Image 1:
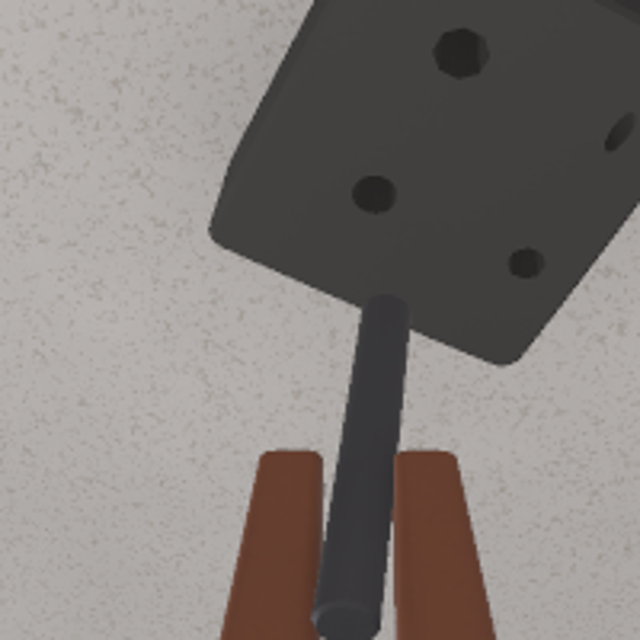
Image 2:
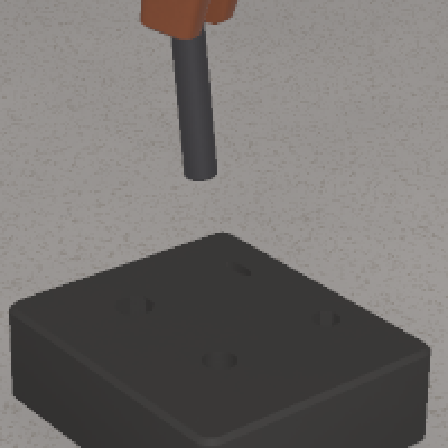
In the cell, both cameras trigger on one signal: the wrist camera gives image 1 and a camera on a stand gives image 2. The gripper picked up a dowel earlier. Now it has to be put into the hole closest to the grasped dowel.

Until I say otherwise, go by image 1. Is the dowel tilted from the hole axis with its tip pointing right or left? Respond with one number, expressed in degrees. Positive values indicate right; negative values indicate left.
+1
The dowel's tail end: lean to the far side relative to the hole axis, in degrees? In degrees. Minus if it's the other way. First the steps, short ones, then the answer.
If it were straight, the dowel would be seen about 39° from end-on
It's seen about 34° from end-on
Its tail end leans 39 - 34 = 5° to the near side, so its tip points to the far side
So: -5
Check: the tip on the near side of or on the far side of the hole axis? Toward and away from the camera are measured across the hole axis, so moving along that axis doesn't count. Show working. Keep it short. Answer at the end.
Image 1: tip at (386, 313), hole at (374, 194)
Image 2: tip at (201, 175), hole at (219, 360)
Let g be the gap along the axis, d the offset away from image 1's camera, and s the offset to the right in image 1
s ≈ 2.9 mm
In image 1 it looks 13.1 mm out along the axis: 0.55 g + 0.83 d - 0.01 s = 13.1
In image 2 it looks 30.4 mm out along the axis: 0.87 g - 0.24 d + 0.44 s = 30.4
Solving: g = 32.0 mm, d = -5.4 mm
So: Near side
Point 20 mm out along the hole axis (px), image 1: (364, 283)
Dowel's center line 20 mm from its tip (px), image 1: (372, 425)
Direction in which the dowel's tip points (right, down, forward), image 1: [0.09, -0.38, 0.92]
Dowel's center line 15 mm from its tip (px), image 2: (193, 90)
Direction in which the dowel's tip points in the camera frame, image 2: [0.06, 0.91, 0.40]
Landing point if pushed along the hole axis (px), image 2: (199, 344)
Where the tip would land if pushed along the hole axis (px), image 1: (399, 162)
